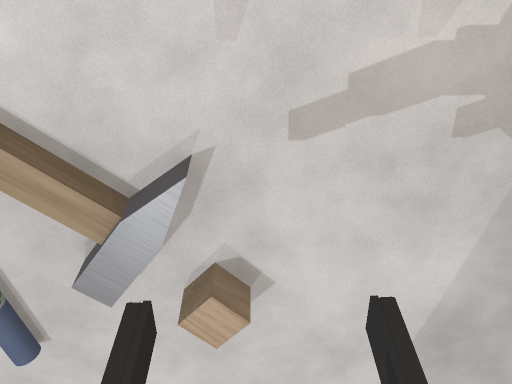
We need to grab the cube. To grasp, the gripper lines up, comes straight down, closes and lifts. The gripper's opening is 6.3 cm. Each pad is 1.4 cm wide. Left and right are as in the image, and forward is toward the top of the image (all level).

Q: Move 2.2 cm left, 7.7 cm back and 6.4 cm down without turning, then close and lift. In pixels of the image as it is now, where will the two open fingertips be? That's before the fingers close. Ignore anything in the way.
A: [149, 332] and [275, 330]

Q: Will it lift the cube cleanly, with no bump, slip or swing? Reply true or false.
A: false
